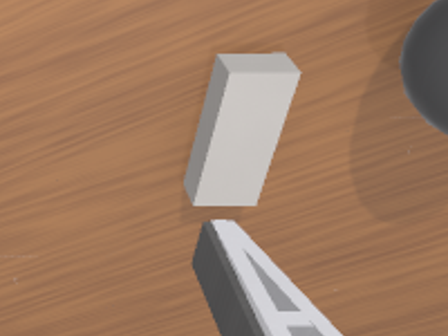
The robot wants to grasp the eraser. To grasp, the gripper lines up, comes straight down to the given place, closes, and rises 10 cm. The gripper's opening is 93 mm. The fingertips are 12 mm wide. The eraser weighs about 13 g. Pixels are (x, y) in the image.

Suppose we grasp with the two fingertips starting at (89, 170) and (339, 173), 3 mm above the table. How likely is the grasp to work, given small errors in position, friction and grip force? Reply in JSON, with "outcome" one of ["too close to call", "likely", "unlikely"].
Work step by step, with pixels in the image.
Way in: clear.
The fingers overlap it by 10 mm from their tips.
Width at the pads: 22 mm
Once gripped, the pads press on it head-on.
Weight: about 13 g
Center of mass: (237, 132), 21 mm horizontally from the middle of where it's gripped
The pads can hold that.
Answer: {"outcome": "likely"}
